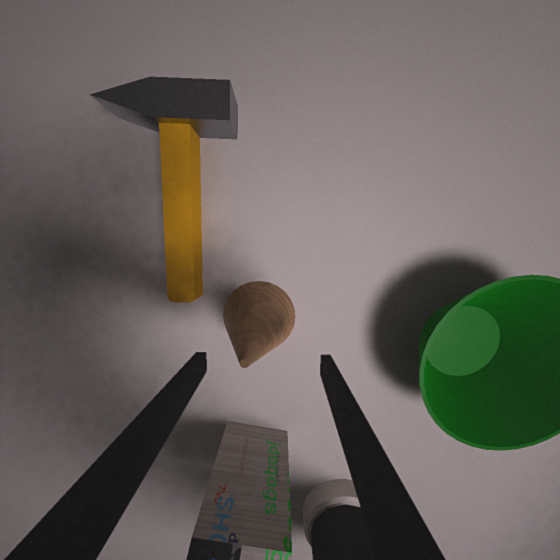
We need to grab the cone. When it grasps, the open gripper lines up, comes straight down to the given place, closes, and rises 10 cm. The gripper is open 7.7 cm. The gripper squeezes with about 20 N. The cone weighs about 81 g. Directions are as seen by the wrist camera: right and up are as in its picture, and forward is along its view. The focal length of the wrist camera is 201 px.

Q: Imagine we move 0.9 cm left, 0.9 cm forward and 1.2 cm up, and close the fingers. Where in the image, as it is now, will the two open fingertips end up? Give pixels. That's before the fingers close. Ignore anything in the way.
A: [198, 338] and [305, 341]

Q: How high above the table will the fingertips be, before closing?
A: 6.2 cm

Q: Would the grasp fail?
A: No.
